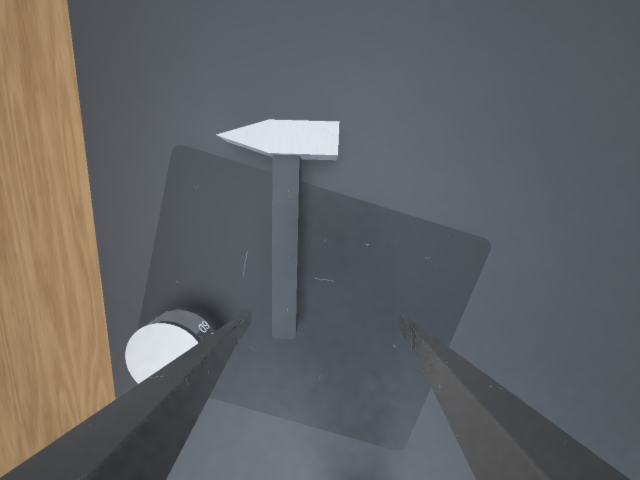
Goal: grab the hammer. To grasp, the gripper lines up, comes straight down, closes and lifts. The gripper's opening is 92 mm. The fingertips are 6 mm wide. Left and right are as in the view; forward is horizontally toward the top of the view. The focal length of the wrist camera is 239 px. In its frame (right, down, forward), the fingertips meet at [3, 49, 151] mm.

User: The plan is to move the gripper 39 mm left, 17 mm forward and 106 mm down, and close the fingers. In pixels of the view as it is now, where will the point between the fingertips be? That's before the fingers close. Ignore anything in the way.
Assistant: [288, 254]

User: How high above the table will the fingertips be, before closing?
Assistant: 11 mm

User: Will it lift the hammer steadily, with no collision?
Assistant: No

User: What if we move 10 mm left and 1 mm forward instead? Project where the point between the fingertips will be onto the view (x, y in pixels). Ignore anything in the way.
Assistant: [308, 317]

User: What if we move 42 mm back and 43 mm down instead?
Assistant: [324, 340]

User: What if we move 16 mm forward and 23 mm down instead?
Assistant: [324, 281]

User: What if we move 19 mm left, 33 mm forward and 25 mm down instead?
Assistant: [298, 258]
